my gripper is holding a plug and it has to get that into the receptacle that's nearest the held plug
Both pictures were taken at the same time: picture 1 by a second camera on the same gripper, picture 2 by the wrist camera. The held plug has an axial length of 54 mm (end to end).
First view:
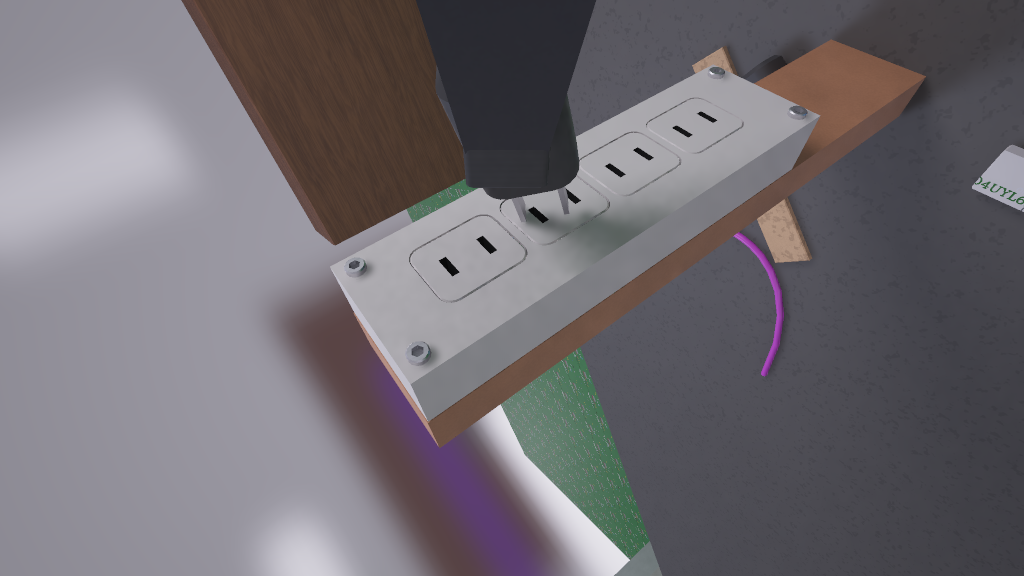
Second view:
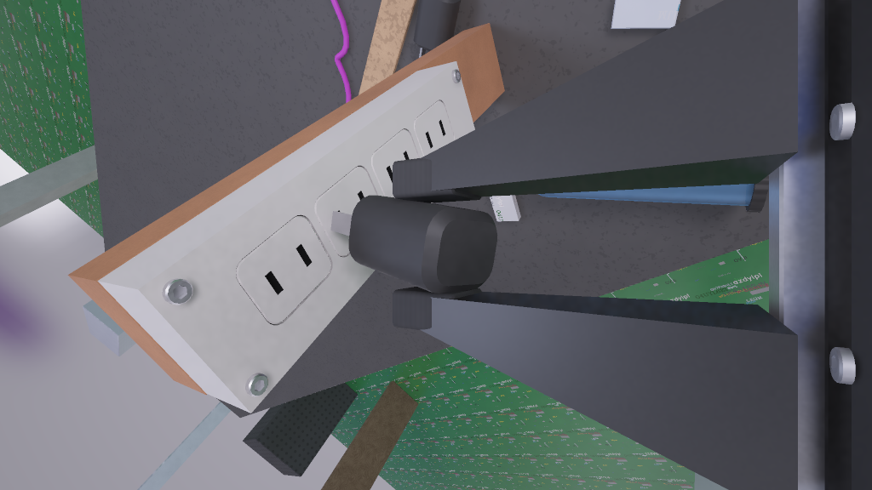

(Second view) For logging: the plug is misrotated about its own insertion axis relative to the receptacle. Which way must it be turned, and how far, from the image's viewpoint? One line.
counterclockwise 37 degrees

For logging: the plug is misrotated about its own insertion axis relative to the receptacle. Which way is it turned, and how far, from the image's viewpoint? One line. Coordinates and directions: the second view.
clockwise 37 degrees

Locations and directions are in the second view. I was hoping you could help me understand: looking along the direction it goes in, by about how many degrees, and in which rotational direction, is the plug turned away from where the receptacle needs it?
37° clockwise

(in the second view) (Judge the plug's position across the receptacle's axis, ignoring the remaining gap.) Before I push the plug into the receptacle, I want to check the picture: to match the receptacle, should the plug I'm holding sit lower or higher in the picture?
higher

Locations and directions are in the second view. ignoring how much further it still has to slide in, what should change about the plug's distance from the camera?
make it farther

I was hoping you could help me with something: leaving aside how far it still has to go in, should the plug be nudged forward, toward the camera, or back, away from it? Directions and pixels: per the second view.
back

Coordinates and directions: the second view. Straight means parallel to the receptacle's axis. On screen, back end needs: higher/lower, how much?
Higher, 8°

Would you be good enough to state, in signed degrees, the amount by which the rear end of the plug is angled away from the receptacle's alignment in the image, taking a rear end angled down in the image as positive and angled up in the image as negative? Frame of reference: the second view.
+8°

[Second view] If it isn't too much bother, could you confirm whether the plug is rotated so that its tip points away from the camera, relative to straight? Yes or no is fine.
Yes

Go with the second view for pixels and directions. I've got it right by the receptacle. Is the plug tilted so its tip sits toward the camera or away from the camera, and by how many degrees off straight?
Tip away from the camera, 13°

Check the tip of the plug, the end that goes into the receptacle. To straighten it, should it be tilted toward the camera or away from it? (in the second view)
Toward the camera
